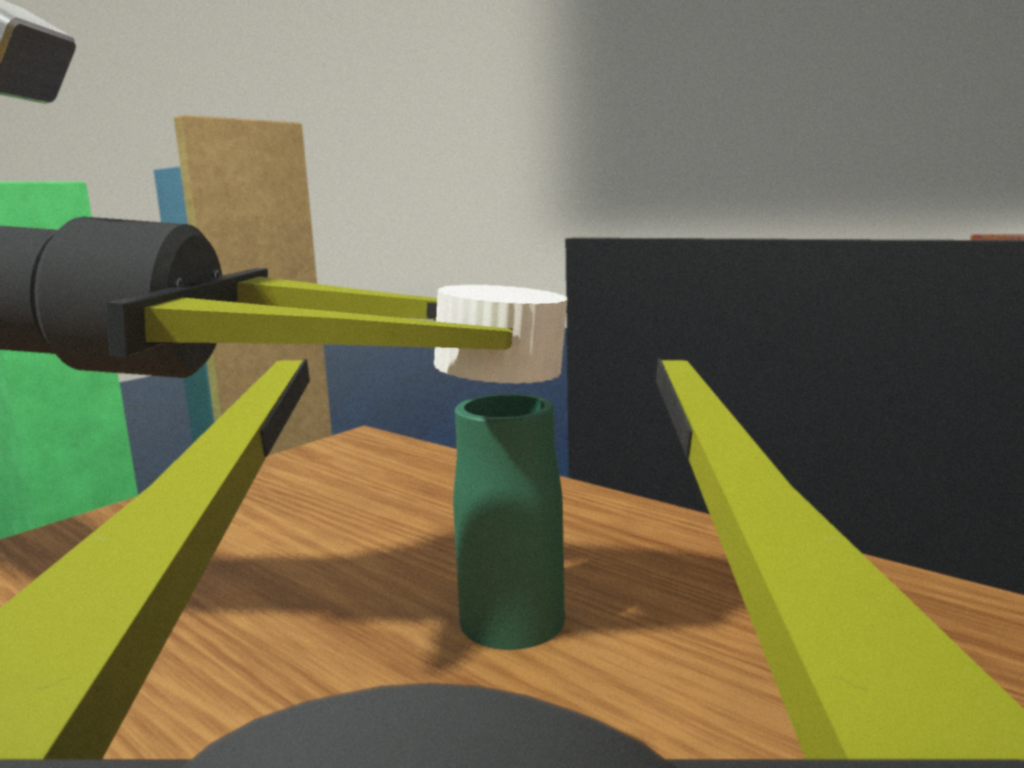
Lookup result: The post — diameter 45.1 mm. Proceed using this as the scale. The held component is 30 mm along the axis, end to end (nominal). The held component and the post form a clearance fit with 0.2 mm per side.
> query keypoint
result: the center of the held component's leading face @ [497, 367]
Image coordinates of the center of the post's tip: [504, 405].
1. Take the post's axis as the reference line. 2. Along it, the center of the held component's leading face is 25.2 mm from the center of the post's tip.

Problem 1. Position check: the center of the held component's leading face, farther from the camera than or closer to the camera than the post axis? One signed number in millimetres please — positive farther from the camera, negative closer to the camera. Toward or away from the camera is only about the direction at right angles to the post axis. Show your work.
Bottom at [497, 367], post at [504, 405]
Gap along the axis ≈ 25.2 mm
Pushed straight on, it lands at [500, 427]
Its miss has a component of 21.5 px closer to the camera
Scale that way ≈ 0.65 px/mm
Offset = 21.5 / 0.65 = 33.1 mm
Final answer: -33.1
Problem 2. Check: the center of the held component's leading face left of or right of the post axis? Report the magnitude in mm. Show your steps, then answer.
Bottom at [497, 367], post at [504, 405]
Gap along the axis ≈ 25.2 mm
Pushed straight on, it lands at [500, 427]
Its miss has a component of 5.0 px left
Scale that way ≈ 2.3 px/mm
Offset = 5.0 / 2.3 = 2.2 mm
Final answer: 2.2 mm left
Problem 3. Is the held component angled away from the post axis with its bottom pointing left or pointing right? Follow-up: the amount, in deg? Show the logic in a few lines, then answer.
Bottom at [497, 367]
30 mm back along its center line: [502, 293]
If it were straight, that would be at [495, 293]
The difference has a component of 7.8 px right
At about 2.53 px/mm, that's 7.8 / 2.53 = 3.1 mm
Its rear end leans asin(3.1 / 30) = 6° that way, so its bottom points left
Final answer: 6° left
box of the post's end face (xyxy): [457, 393, 551, 419]
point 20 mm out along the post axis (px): [502, 362]
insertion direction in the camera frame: [0.03, 0.97, 0.24]
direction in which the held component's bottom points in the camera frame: [-0.07, 0.97, 0.24]
